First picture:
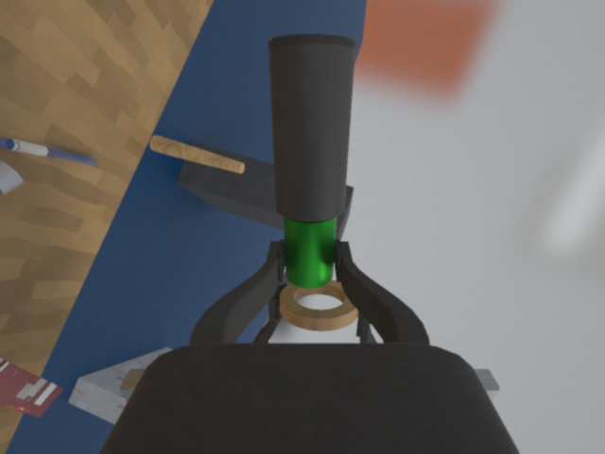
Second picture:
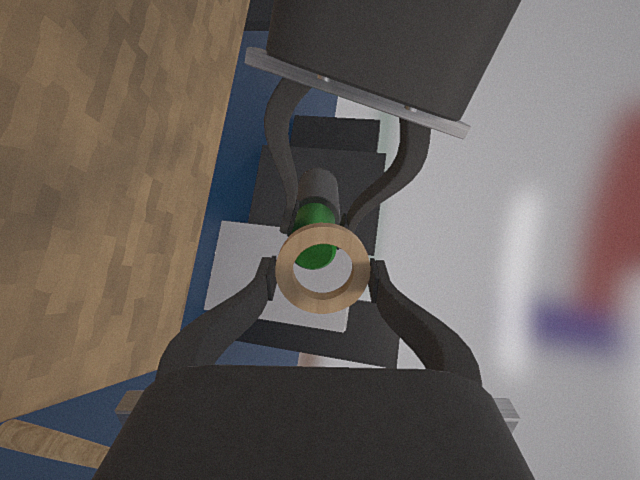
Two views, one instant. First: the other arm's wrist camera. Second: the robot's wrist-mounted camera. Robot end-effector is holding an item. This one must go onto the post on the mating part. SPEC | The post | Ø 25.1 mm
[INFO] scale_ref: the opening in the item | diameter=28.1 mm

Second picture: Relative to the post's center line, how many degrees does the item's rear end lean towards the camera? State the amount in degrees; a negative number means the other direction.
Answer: 10
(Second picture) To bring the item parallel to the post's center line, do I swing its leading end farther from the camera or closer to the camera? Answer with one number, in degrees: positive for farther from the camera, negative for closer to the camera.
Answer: -10
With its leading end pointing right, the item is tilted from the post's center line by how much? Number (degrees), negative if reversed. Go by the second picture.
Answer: -2
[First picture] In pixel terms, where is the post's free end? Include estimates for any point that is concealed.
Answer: (309, 276)
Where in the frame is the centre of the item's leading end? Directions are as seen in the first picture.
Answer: (319, 295)
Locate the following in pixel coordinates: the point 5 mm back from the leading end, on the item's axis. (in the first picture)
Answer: (319, 303)
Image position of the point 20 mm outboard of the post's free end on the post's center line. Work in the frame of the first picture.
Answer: (308, 306)
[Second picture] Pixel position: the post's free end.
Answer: (312, 251)
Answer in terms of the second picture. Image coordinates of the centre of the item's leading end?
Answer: (322, 266)
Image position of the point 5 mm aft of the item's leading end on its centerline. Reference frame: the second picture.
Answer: (323, 270)
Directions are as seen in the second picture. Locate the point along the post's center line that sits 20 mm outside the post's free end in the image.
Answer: (309, 273)
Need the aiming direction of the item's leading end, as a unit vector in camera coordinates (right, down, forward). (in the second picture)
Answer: [-0.05, -0.33, 0.94]
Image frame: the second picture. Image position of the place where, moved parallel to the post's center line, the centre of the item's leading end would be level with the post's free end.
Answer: (323, 253)
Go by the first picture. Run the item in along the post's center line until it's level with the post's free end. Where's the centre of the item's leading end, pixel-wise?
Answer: (320, 277)
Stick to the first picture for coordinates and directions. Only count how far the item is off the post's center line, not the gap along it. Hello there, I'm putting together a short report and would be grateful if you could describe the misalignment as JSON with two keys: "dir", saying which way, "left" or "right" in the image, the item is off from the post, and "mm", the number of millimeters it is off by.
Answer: {"dir": "right", "mm": 5.8}
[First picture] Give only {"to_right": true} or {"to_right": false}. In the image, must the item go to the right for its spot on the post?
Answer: {"to_right": false}
